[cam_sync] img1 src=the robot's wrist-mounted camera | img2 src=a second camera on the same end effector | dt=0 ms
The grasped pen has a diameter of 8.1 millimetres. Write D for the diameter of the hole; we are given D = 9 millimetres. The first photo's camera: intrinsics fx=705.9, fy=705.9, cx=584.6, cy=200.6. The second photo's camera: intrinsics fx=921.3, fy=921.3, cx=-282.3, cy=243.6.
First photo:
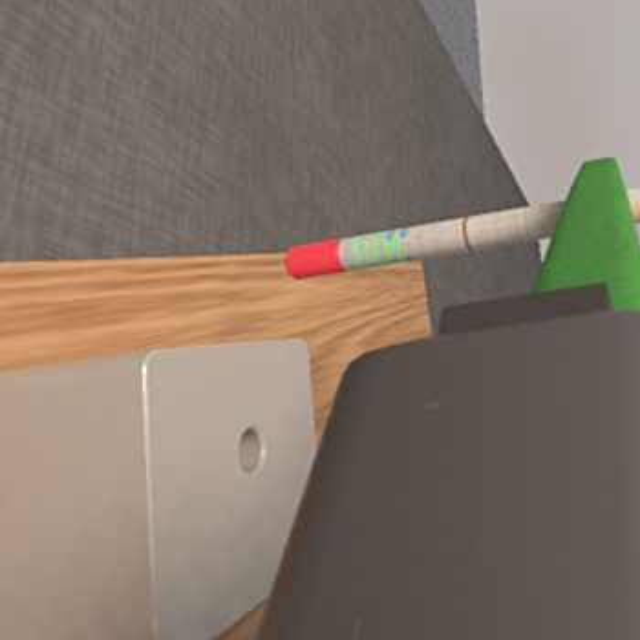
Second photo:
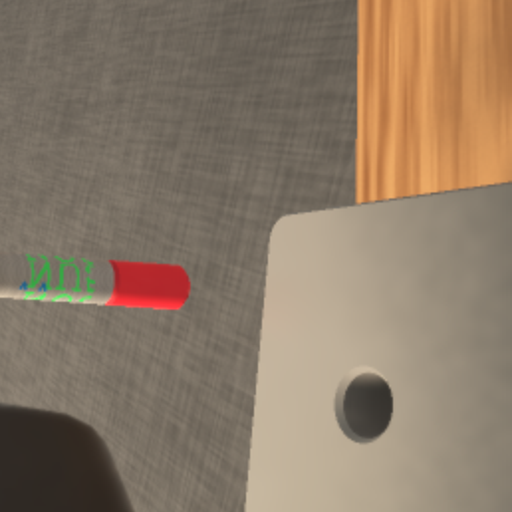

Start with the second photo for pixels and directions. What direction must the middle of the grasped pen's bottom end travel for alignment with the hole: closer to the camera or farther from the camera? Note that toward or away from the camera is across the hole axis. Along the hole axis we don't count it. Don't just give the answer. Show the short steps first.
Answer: The second photo: leading end at [180, 287], hole at [362, 404]
The first photo: leading end at [292, 264], hole at [252, 450]
Let g be the gap along the axis, d the offset away from the second photo's camera, and s the offset downward in the second photo
s ≈ -14.2 mm
In the second photo it looks 28.1 mm out along the axis: 0.78 g + 0.62 d + 0.04 s = 28.1
In the first photo it looks -42.2 mm across the axis (down is positive): -1.0 d + 0.06 s = -42.2
Solving: g = 3.9 mm, d = 41.3 mm
Answer: closer

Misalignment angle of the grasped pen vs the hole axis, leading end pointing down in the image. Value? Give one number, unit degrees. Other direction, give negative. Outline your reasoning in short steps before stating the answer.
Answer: Leading end at [180, 287]
30 mm back along its center line: [19, 275]
If it were straight, that would be at [20, 265]
The difference has a component of 11.0 px down in the image
At about 5.57 px/mm, that's 11.0 / 5.57 = 2.0 mm
Its back end leans asin(2.0 / 30) = 4° that way, so its leading end points up in the image
Answer: -4
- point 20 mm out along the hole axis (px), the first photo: [342, 437]
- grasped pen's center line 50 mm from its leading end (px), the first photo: [488, 231]
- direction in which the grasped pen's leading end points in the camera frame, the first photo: [-0.98, 0.17, 0.13]
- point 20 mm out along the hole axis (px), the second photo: [221, 385]
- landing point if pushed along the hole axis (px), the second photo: [200, 290]
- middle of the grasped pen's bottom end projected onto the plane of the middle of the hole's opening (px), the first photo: [278, 266]

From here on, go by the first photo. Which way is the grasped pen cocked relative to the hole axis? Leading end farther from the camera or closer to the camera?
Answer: farther

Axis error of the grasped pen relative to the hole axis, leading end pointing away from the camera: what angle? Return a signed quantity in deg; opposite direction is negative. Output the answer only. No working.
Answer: 4
